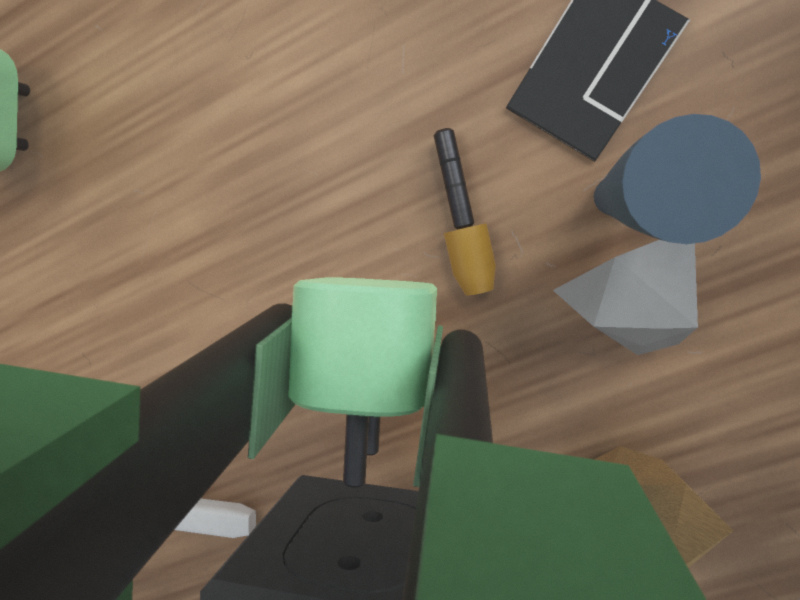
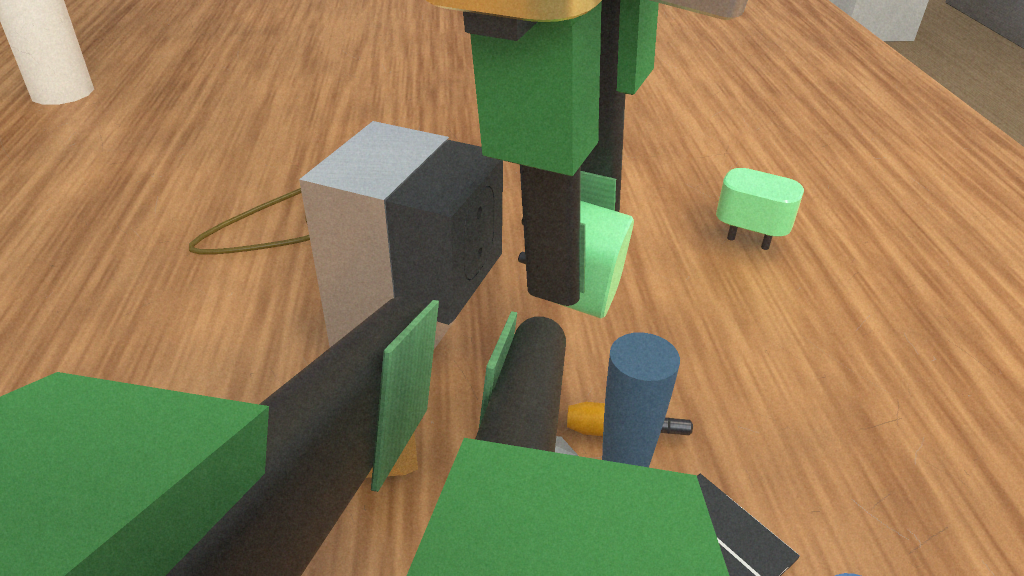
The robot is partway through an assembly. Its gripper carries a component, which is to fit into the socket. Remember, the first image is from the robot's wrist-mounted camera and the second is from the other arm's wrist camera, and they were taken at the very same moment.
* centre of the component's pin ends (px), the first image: (361, 467)
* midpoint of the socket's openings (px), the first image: (361, 538)
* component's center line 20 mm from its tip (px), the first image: (367, 372)
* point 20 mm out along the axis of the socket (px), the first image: (365, 450)
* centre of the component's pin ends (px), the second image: (521, 238)
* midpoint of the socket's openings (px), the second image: (479, 233)
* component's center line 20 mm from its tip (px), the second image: (571, 254)
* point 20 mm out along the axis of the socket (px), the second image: (527, 245)
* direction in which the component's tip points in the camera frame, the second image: [-0.92, -0.31, 0.23]
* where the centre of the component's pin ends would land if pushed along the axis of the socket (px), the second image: (479, 227)
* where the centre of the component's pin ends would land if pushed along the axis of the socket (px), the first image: (359, 544)
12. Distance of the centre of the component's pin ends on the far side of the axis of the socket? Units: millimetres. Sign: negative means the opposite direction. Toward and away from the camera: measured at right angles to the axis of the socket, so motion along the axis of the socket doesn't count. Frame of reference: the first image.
-2.6
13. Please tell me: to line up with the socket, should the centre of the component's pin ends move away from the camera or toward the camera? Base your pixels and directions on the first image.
away
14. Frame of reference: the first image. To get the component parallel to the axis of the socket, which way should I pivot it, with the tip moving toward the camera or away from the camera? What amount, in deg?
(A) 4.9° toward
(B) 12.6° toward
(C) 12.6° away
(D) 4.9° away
D
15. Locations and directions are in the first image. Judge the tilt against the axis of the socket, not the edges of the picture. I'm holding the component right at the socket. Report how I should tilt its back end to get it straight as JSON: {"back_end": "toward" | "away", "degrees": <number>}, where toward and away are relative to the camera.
{"back_end": "toward", "degrees": 4.9}
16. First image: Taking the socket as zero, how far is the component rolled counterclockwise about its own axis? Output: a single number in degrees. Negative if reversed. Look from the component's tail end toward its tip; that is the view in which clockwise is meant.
5.9
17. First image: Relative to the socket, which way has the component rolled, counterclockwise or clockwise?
counterclockwise
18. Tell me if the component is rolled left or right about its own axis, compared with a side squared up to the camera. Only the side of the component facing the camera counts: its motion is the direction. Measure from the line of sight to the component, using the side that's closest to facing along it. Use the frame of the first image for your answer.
left
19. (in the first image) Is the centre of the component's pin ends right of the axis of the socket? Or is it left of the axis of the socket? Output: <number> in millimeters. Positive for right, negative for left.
-0.6
